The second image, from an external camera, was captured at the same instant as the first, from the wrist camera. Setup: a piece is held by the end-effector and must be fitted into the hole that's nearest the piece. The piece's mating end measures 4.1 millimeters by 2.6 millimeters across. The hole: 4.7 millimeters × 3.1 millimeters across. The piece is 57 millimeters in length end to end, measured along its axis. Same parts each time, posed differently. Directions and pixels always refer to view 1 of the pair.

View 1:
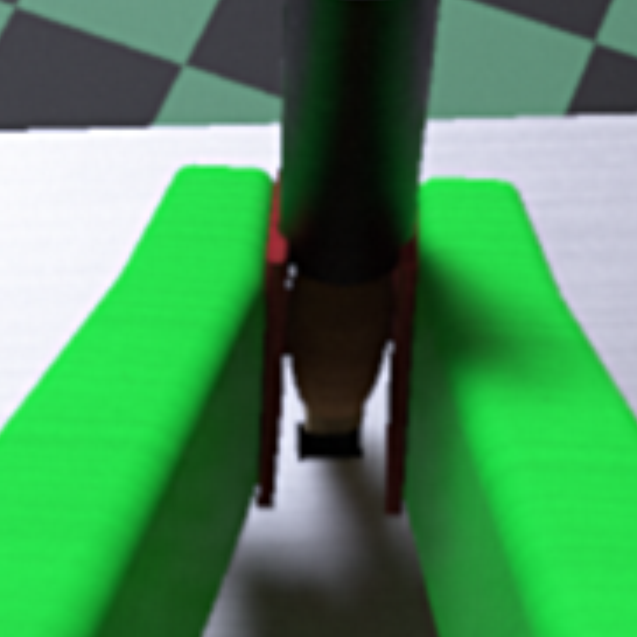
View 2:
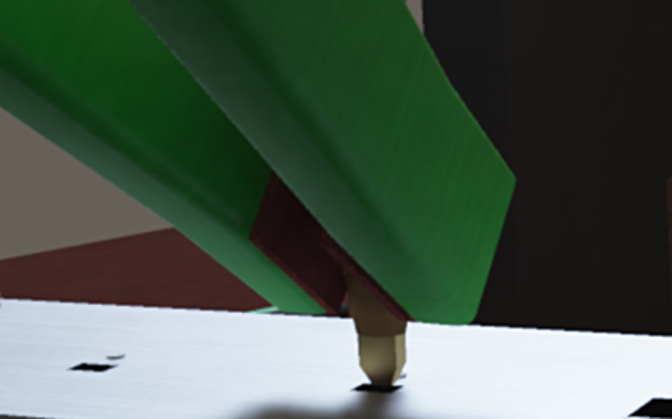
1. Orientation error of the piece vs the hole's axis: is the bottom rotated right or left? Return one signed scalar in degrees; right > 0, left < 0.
-0.6

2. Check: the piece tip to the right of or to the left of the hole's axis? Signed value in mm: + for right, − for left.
0.1

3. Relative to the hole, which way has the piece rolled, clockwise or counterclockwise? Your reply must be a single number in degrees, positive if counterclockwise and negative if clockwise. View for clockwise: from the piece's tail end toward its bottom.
3.2
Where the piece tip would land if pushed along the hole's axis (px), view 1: (331, 425)
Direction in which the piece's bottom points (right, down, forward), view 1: [-0.04, 0.53, 0.85]

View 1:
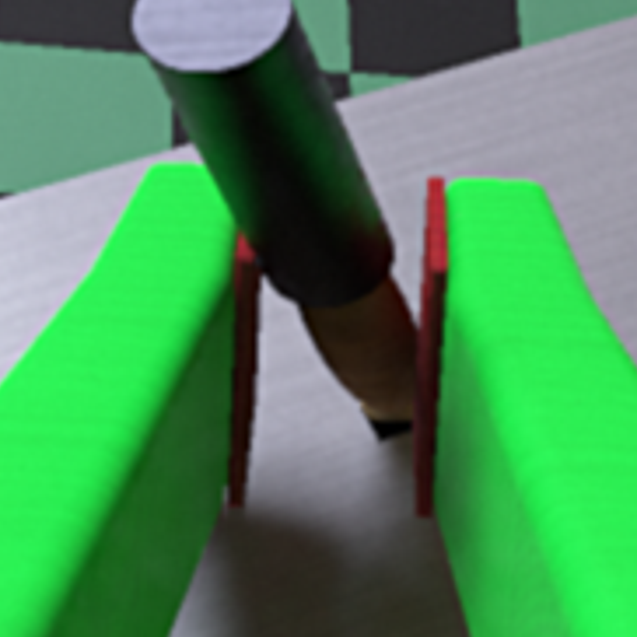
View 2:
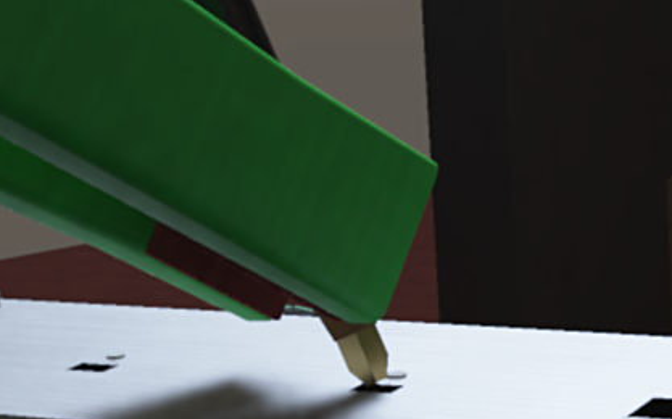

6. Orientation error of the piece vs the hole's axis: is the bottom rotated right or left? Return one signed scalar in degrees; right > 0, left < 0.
17.2

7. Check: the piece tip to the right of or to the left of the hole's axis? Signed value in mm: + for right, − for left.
0.2

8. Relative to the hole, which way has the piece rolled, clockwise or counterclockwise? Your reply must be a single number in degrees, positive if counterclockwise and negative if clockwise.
-28.6
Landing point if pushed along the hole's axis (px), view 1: (400, 415)
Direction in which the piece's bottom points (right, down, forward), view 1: [0.19, 0.45, 0.87]

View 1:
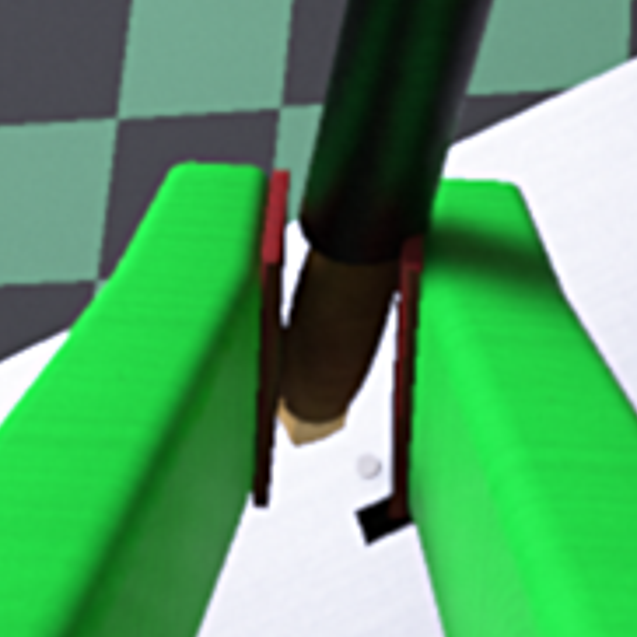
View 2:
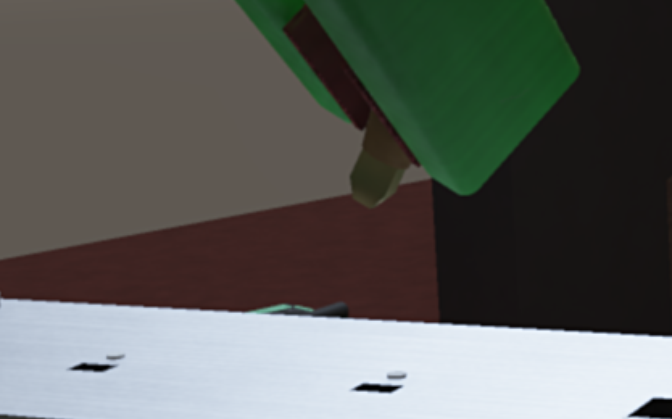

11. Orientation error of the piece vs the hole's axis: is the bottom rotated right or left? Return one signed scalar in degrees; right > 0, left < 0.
-26.3

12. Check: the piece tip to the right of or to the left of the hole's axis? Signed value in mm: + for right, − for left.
0.0

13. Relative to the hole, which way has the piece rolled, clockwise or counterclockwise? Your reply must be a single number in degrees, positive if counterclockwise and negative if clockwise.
3.5
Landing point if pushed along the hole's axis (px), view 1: (386, 518)
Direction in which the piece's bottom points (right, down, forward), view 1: [-0.15, 0.60, 0.78]

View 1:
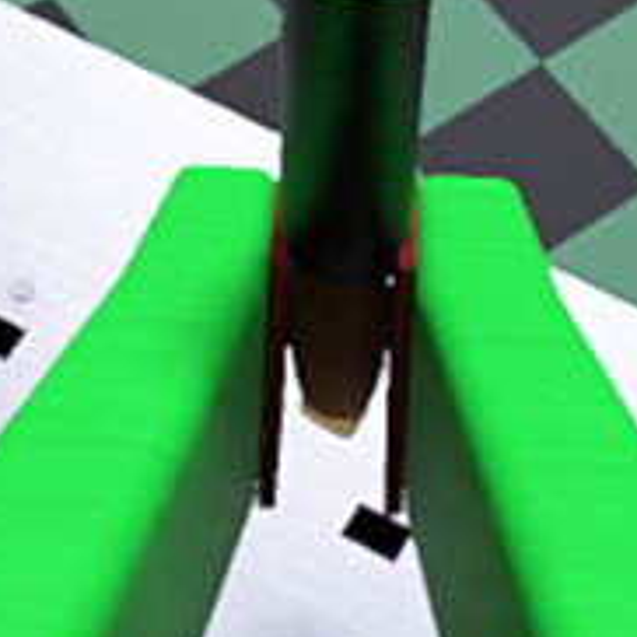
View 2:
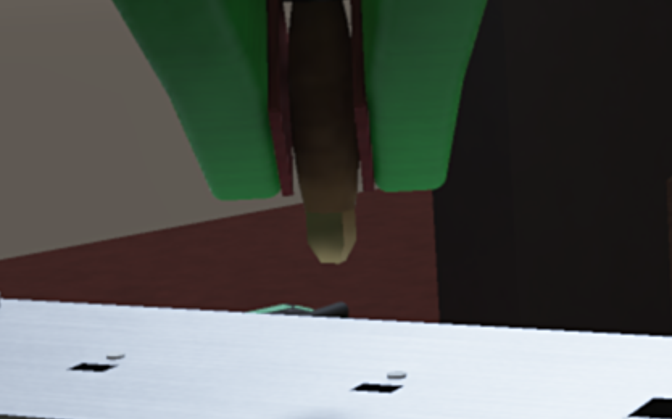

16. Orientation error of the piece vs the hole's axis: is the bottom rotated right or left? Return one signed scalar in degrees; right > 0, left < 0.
0.0

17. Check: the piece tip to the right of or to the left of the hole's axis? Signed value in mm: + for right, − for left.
-3.6

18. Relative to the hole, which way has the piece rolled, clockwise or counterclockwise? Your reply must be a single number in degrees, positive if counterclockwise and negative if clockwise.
-0.5
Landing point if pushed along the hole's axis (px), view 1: (329, 502)
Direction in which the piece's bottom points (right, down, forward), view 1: [-0.03, 0.54, 0.84]

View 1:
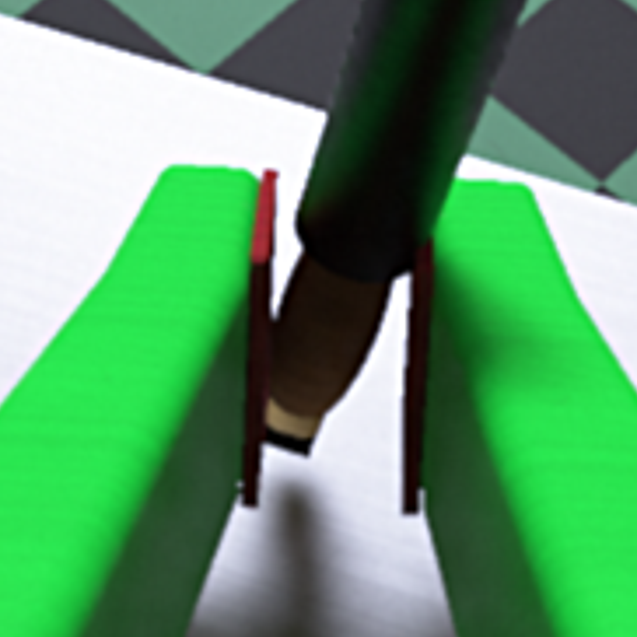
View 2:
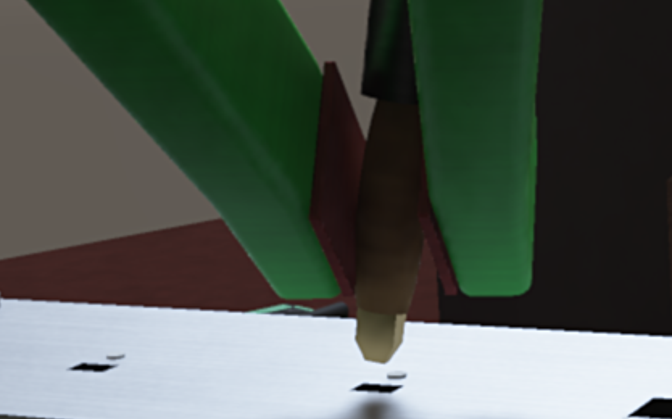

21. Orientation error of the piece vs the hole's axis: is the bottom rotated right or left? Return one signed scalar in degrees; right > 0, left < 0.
-9.0

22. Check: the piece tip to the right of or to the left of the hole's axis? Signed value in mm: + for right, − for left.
0.3

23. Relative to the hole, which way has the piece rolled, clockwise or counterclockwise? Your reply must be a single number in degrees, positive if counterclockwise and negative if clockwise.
4.4
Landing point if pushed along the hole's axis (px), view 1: (289, 444)
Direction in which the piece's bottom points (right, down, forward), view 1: [-0.19, 0.54, 0.82]
